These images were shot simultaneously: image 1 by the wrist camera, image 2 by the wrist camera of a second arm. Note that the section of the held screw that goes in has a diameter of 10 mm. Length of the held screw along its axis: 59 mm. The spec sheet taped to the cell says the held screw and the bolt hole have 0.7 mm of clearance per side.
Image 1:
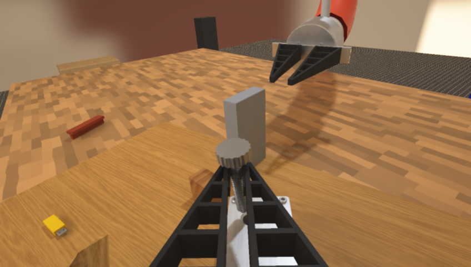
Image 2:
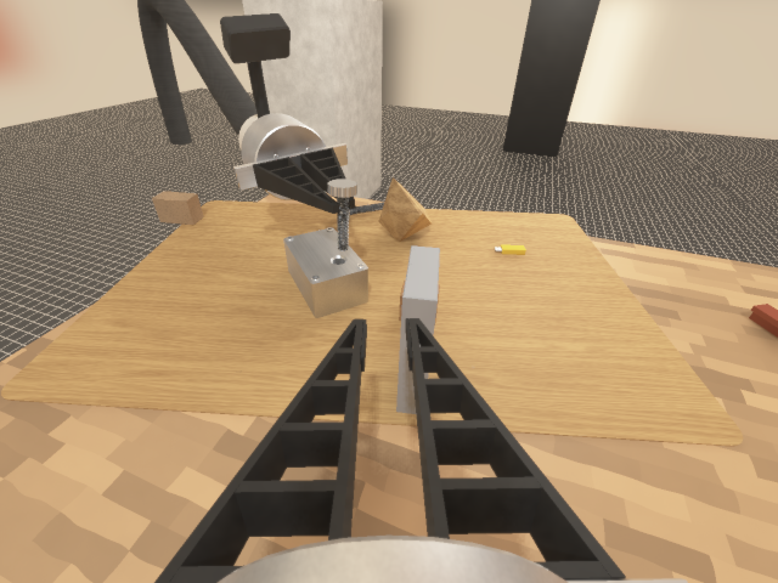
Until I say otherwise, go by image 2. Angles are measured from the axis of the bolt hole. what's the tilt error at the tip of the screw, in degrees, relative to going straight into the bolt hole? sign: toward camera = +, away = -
+4°
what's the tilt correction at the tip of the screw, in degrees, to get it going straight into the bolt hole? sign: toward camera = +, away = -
-4°
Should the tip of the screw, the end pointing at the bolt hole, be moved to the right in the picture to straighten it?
Yes
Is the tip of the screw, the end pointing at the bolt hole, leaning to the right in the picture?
No
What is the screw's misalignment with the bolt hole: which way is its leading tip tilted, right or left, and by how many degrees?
Left, 3 degrees
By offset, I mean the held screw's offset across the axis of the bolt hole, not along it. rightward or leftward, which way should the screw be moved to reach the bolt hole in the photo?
leftward
